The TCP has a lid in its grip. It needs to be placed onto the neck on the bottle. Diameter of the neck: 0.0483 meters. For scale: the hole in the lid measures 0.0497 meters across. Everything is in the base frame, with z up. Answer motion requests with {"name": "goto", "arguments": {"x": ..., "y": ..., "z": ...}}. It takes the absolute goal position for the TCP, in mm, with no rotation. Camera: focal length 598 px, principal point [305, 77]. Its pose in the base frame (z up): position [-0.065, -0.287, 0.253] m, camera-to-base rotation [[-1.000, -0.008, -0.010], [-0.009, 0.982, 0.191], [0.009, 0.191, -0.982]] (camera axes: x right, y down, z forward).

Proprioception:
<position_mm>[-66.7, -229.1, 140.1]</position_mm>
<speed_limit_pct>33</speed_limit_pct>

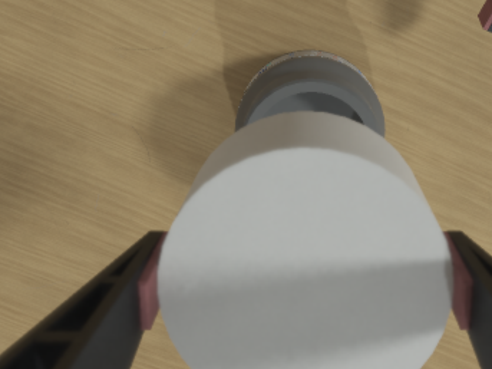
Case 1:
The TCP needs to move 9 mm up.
{"name": "goto", "arguments": {"x": -66.7, "y": -229.1, "z": 149.1}}
